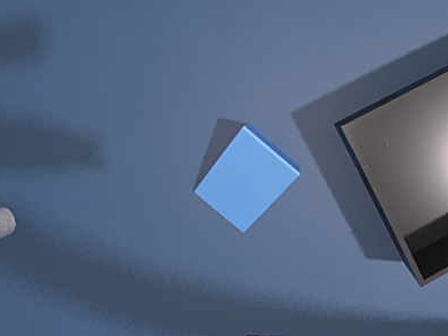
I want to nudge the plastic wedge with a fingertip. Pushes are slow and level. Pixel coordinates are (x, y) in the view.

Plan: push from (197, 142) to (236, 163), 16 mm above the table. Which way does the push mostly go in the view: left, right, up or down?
right

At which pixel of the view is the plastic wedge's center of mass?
(252, 172)

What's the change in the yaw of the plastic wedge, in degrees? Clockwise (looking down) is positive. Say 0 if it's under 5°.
0
